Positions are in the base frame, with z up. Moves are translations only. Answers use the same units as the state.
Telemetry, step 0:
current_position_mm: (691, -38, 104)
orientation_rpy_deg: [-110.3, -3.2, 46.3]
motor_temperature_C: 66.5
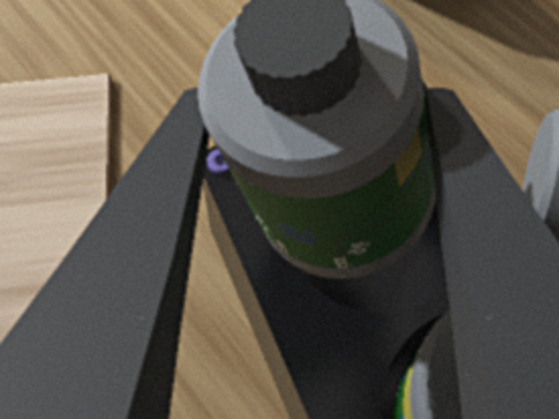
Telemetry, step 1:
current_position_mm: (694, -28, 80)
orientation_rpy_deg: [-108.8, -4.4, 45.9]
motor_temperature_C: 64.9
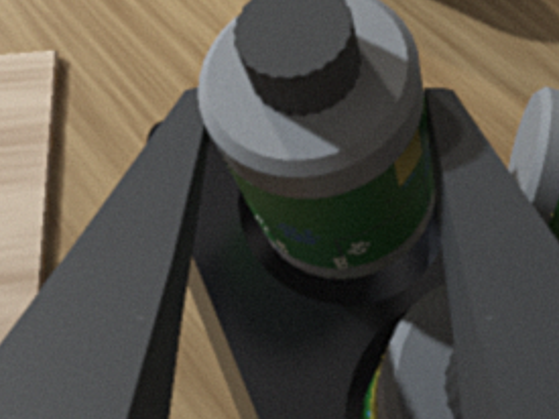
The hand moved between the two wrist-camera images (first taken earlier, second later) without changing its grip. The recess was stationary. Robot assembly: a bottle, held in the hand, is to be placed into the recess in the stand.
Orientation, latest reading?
[-108.8, -4.4, 45.9]
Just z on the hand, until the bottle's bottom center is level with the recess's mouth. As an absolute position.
(694, -28, 75)
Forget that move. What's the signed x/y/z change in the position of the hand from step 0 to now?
(3, 10, -24)
